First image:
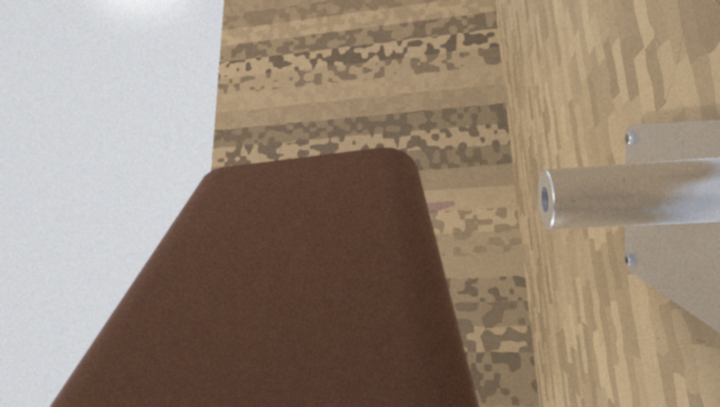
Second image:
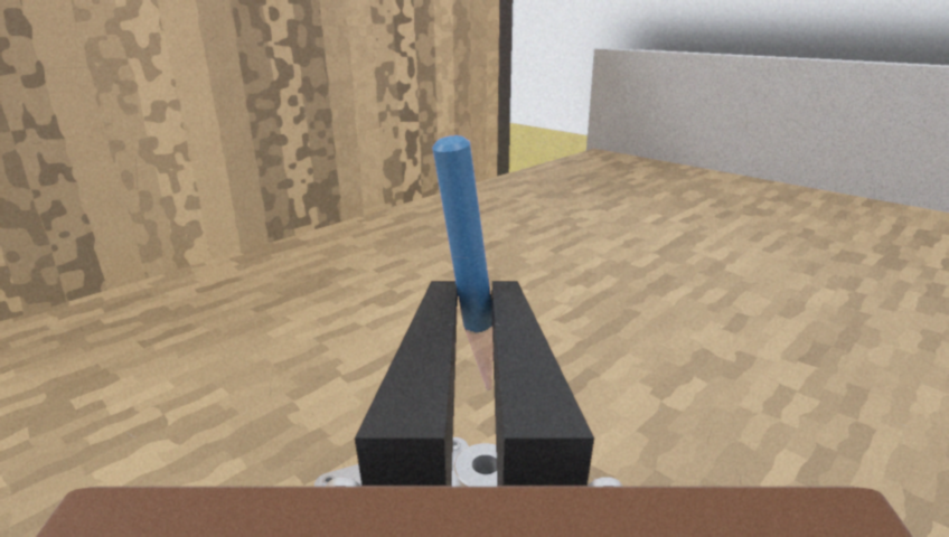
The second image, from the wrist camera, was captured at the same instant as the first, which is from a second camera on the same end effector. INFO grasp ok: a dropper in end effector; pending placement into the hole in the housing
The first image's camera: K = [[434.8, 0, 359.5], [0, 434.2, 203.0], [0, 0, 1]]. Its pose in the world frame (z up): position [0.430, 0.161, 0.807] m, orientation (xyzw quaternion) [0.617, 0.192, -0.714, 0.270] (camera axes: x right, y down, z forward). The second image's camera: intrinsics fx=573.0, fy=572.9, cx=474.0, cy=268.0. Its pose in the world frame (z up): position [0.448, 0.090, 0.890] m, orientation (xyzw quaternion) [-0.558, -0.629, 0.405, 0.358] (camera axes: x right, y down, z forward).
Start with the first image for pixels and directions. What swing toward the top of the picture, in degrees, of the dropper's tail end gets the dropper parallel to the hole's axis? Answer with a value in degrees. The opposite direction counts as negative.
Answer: 9
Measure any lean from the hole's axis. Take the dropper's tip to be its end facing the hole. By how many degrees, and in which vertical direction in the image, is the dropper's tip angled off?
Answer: 9° up
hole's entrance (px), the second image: (485, 464)
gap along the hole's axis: 26 mm
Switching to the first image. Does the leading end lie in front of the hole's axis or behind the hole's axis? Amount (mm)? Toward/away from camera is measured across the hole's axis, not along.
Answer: 0 mm
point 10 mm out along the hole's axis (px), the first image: (508, 201)
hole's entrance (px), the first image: (544, 199)
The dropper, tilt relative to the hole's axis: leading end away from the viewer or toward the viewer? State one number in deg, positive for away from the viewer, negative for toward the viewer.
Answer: 1
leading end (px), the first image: (454, 202)
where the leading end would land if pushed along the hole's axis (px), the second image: (488, 464)
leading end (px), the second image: (488, 388)
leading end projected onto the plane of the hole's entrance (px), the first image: (545, 197)
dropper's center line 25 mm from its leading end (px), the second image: (476, 309)
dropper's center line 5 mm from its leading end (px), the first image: (437, 206)
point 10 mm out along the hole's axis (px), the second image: (485, 436)
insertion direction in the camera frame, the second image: [0.00, 0.91, 0.42]
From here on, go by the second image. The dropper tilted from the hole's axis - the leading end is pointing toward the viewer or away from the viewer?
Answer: away
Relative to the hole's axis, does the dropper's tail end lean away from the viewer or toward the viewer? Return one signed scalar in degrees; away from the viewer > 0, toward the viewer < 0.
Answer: -6
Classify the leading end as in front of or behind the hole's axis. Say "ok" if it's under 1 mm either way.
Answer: ok
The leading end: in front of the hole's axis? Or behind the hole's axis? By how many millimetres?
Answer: 0 mm
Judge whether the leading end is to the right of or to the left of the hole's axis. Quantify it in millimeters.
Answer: right, 1 mm
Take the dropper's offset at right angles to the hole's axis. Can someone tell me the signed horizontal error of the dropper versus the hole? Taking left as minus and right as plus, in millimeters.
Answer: +1 mm
